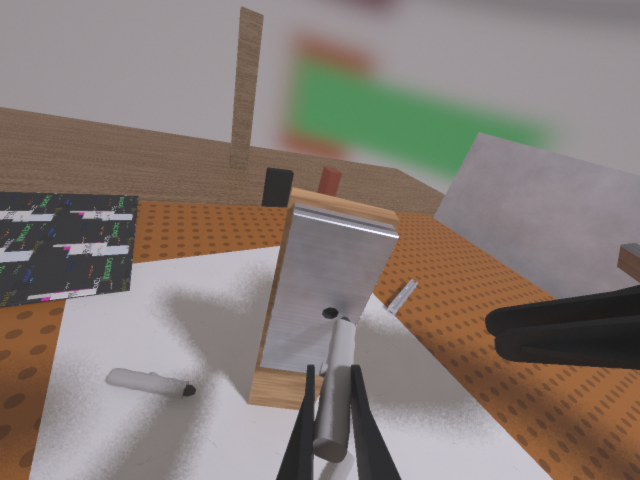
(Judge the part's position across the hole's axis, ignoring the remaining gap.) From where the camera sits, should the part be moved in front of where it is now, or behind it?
in front
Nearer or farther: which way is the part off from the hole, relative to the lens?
Farther
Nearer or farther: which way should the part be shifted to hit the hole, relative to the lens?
Nearer
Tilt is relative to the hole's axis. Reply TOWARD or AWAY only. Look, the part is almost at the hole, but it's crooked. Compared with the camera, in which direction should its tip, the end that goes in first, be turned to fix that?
TOWARD
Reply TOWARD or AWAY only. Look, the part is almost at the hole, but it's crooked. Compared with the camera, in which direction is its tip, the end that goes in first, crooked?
AWAY
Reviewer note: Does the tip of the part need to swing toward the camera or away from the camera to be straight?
The tip needs to swing 12° toward the camera.
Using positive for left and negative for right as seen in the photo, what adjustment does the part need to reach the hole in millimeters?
+6 mm
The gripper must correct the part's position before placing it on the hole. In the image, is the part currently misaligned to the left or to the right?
To the right
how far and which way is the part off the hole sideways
6 mm right
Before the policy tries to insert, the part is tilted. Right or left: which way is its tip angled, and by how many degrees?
Right, 9 degrees
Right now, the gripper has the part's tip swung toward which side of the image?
Right
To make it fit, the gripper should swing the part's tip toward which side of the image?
Left
